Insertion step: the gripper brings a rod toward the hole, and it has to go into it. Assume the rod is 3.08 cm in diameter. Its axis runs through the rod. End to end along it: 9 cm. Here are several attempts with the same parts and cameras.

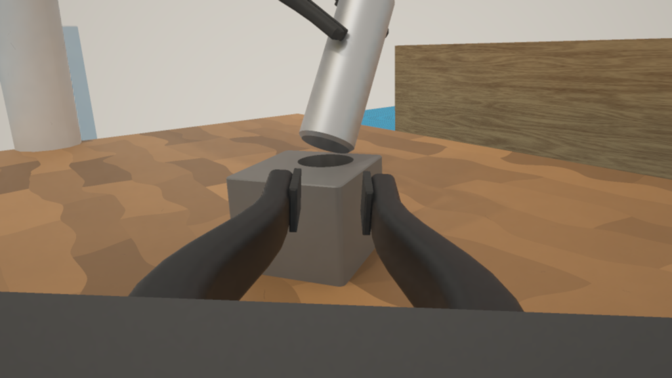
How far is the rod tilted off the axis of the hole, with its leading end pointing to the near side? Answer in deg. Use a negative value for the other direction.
26
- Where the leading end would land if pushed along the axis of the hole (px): x=326, y=163

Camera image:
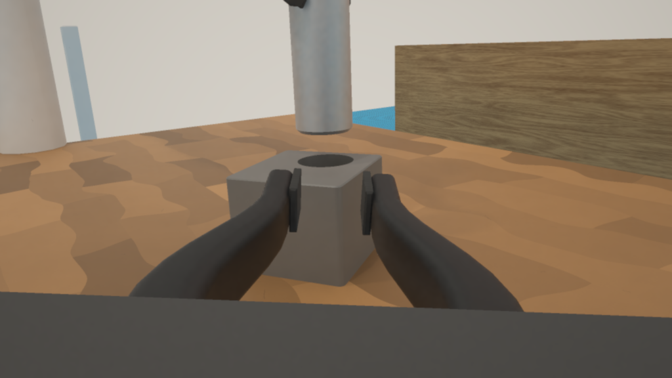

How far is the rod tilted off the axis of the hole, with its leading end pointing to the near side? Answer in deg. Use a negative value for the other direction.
0
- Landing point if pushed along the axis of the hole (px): x=325, y=160

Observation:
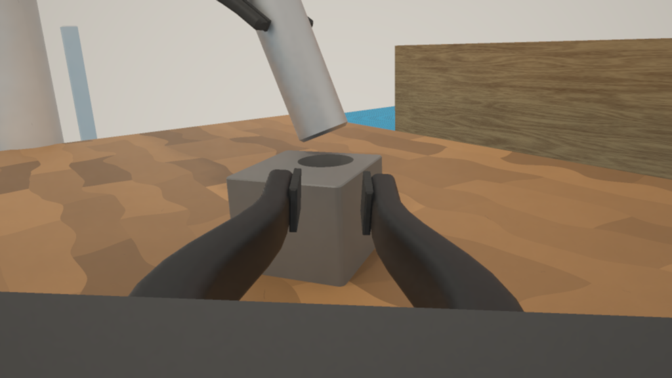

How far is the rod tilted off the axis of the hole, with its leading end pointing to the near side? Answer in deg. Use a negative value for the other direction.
10
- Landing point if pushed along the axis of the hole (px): x=325, y=151

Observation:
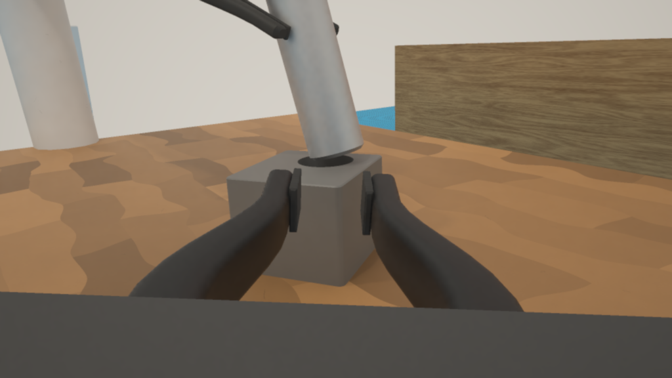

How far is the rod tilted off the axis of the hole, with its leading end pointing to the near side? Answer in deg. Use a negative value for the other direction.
6
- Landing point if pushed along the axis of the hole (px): x=337, y=160

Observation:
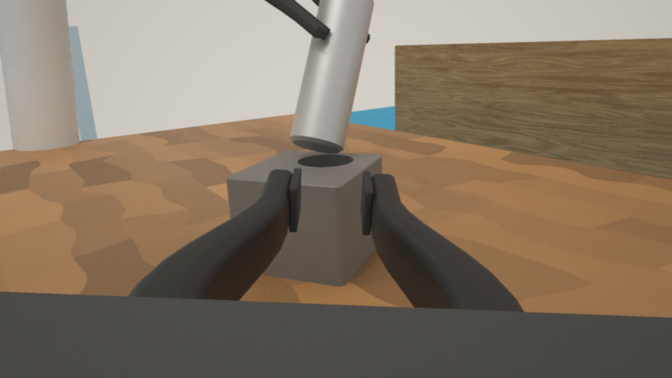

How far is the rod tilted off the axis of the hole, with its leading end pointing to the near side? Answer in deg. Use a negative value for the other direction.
22
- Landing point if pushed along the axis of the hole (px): x=316, y=159

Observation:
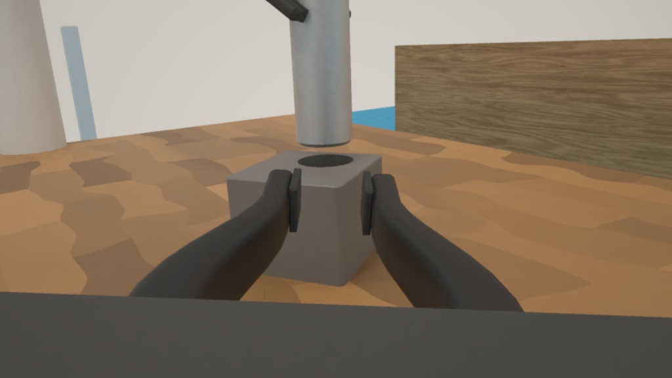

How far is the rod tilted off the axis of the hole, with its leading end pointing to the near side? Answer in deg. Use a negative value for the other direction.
0
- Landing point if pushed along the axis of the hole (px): x=325, y=160

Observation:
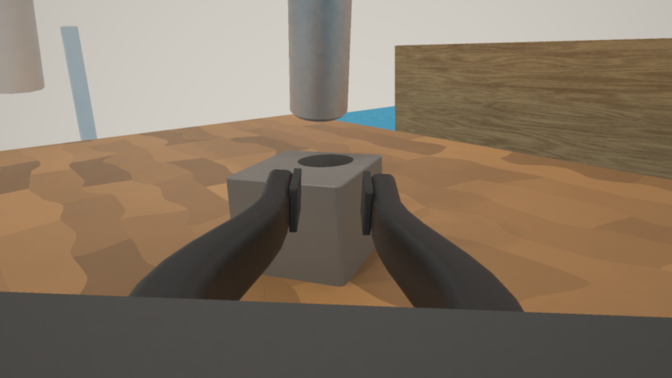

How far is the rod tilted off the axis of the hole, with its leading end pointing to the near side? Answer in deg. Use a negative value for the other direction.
-13
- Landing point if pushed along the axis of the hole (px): x=320, y=160

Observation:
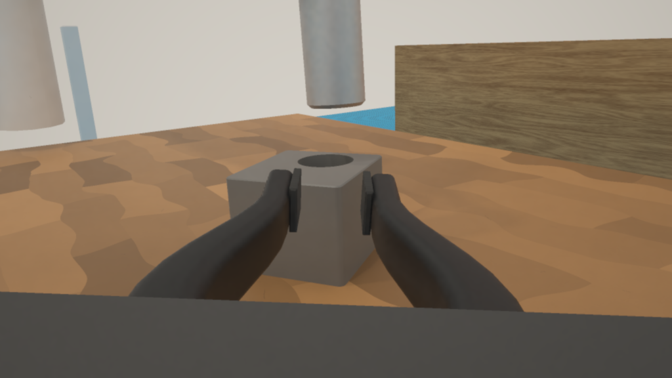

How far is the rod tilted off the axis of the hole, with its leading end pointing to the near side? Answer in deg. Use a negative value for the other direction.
2
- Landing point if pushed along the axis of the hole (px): x=338, y=161
